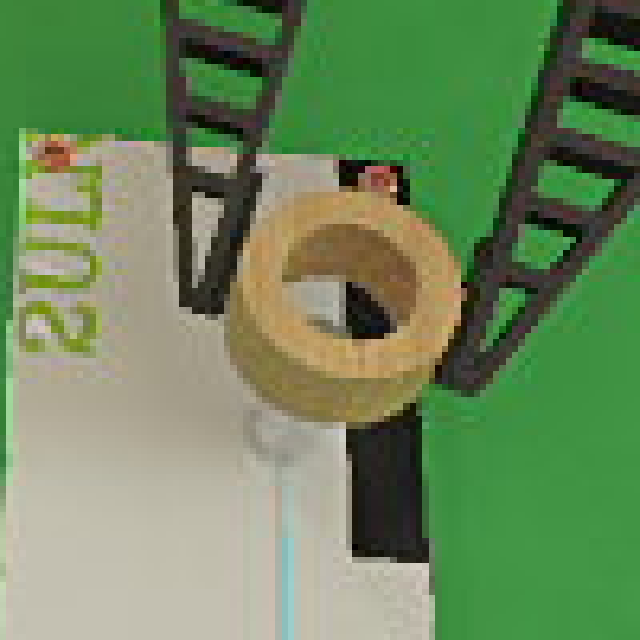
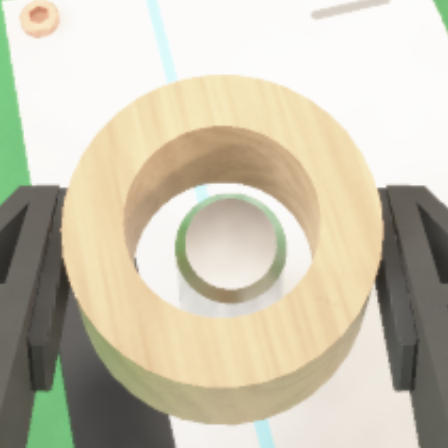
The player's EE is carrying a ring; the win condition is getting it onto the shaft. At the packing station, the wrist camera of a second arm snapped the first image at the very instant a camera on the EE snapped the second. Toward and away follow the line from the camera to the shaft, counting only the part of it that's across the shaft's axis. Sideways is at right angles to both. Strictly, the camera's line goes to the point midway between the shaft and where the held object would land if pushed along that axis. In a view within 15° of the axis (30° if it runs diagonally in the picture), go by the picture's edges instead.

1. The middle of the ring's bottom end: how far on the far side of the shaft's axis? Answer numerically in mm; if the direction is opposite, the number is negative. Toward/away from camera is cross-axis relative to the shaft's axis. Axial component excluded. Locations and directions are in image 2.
-3.0
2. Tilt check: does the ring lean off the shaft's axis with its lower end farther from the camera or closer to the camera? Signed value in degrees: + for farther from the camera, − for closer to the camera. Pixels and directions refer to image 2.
0
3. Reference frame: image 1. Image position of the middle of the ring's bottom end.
(328, 333)
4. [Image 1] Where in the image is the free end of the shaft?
(318, 348)
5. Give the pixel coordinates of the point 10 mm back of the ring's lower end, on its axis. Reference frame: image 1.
(343, 299)
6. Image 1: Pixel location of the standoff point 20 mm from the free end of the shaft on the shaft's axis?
(347, 278)
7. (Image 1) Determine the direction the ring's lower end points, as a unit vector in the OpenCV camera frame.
[-0.04, 0.49, 0.87]
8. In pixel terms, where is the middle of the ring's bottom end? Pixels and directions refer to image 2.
(223, 267)
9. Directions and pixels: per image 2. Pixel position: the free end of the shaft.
(230, 242)
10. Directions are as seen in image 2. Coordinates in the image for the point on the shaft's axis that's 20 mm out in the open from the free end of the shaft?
(231, 170)
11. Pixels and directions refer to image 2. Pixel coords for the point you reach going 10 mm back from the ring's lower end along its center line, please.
(222, 234)
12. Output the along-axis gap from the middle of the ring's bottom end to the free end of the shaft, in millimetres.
0.3
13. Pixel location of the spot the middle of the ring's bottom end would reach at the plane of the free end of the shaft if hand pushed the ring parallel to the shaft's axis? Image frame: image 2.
(223, 268)
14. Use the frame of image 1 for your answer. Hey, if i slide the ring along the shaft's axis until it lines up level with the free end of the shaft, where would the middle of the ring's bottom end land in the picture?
(328, 334)
